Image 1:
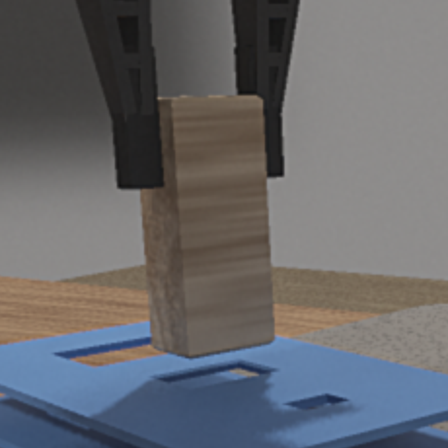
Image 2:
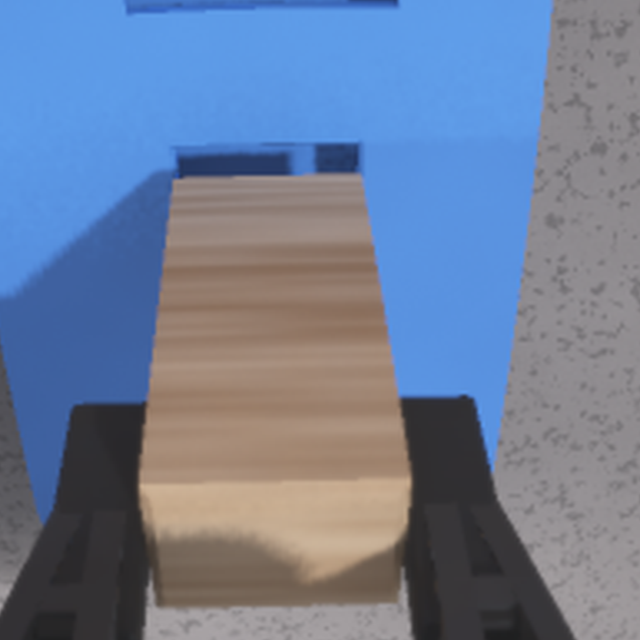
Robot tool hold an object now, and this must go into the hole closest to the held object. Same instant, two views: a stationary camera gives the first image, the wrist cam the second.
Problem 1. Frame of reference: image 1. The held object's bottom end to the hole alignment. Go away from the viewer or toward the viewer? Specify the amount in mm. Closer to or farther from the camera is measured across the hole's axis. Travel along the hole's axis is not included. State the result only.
Away, 0.1 mm
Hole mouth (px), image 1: [215, 373]
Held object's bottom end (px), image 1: [214, 347]
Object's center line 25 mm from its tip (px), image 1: [207, 253]
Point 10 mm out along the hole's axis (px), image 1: [213, 336]
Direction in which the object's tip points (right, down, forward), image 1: [0.02, 0.97, 0.22]
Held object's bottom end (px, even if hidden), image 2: [268, 227]
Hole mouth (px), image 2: [268, 203]
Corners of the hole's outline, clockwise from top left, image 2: [175, 151], [358, 146], [355, 254], [183, 258]
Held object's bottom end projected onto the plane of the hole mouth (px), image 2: [268, 204]
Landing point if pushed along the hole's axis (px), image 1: [215, 373]

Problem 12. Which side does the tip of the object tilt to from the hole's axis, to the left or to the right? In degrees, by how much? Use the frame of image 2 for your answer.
0°

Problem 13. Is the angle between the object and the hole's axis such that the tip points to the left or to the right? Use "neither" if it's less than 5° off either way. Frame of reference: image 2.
neither
